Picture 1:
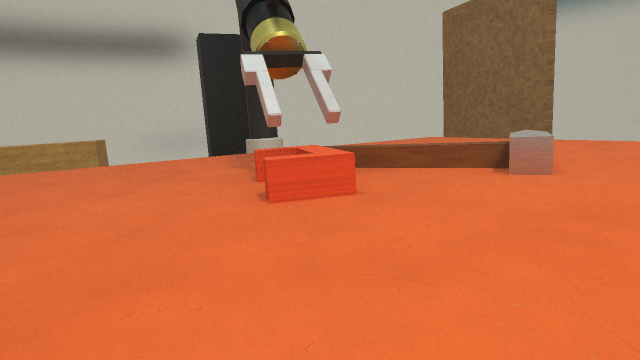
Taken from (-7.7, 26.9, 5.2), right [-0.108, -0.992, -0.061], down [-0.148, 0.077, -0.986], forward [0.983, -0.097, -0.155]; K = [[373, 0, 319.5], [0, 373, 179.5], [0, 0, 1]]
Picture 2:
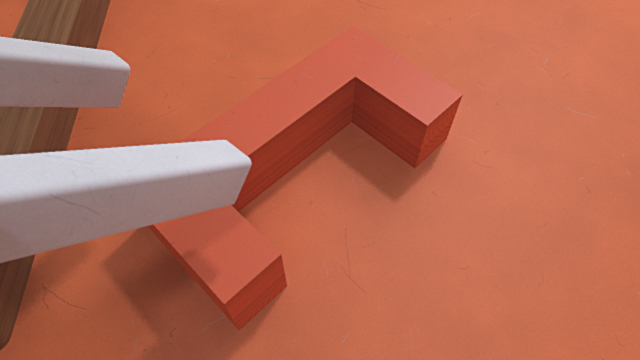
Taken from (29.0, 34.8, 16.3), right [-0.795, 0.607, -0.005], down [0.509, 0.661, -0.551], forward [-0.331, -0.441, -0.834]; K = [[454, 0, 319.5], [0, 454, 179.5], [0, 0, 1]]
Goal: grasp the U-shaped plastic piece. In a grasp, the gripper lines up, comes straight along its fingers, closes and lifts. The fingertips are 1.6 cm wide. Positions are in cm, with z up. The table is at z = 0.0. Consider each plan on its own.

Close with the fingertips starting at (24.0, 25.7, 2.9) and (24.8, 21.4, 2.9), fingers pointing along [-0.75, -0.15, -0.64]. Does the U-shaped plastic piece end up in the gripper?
Yes

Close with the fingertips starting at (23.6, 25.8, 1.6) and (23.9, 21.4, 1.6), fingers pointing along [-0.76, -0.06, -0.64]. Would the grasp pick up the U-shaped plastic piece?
Yes.

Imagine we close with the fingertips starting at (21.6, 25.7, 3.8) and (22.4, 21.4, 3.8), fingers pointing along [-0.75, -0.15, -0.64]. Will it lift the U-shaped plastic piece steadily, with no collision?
No

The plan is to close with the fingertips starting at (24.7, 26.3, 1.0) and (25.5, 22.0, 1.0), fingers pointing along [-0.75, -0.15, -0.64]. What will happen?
A finger hits the U-shaped plastic piece on the way in.

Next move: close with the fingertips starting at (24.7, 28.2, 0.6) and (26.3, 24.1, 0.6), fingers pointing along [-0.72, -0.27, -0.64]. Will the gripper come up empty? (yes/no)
yes

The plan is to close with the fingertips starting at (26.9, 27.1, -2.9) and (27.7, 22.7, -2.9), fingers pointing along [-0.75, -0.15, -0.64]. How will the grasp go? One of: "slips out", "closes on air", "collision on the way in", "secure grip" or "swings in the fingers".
collision on the way in

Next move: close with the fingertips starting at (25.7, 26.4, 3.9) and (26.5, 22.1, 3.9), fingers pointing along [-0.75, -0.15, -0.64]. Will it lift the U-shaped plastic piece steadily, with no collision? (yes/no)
no
